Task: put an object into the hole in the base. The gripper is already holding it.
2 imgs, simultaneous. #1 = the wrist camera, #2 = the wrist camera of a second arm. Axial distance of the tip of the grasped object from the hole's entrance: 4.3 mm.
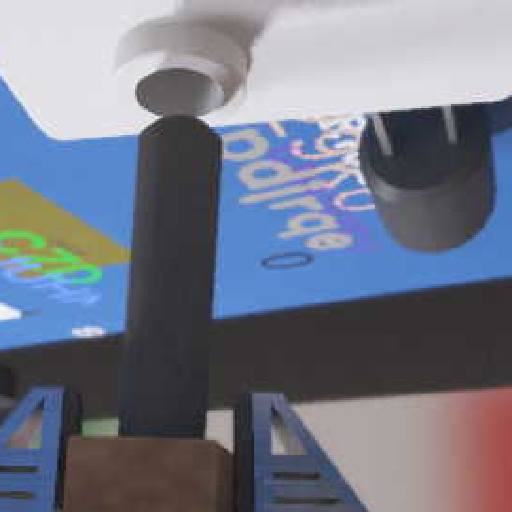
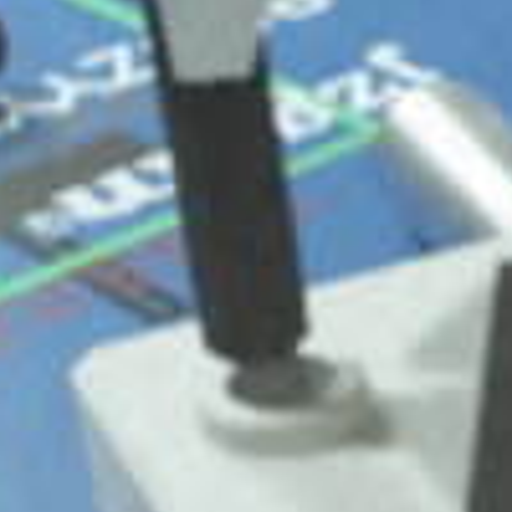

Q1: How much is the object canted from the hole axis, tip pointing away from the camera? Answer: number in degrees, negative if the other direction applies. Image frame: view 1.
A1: -1
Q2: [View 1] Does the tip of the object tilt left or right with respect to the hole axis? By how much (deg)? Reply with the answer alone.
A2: Right, 2°
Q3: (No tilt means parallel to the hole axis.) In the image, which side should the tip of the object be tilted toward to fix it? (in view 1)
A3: Left
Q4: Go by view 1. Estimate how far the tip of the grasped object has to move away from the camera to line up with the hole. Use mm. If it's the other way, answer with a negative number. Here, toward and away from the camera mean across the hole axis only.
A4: -1.7
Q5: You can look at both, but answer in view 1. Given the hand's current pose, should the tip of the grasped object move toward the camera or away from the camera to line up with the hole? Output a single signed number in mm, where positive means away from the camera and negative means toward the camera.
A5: -1.7
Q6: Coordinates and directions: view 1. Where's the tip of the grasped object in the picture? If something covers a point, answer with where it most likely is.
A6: (181, 129)
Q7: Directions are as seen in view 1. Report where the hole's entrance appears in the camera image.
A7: (178, 95)
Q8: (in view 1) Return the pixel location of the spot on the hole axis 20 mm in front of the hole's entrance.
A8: (175, 229)
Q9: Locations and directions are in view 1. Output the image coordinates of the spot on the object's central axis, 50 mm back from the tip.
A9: (159, 471)
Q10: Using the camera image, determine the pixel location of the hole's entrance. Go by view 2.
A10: (279, 379)
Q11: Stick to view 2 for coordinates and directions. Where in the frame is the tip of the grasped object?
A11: (259, 351)
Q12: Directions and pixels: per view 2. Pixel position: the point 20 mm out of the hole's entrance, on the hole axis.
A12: (255, 220)
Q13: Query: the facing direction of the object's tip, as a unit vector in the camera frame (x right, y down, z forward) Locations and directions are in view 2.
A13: [0.09, 0.87, 0.48]
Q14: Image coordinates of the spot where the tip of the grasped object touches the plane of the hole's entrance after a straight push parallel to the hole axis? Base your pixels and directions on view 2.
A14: (264, 384)
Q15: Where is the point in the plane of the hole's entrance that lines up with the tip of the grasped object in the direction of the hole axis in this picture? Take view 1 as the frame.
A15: (182, 102)
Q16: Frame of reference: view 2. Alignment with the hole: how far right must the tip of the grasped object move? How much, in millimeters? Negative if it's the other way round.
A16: +1.7
